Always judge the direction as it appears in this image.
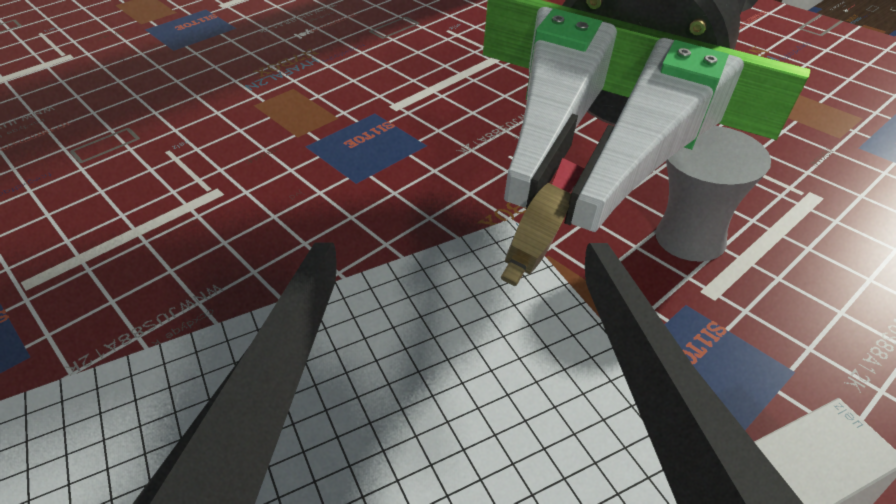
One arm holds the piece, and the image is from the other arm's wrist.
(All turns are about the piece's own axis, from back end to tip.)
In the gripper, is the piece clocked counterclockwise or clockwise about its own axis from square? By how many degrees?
Clockwise, 10°
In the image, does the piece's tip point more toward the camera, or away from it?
Toward
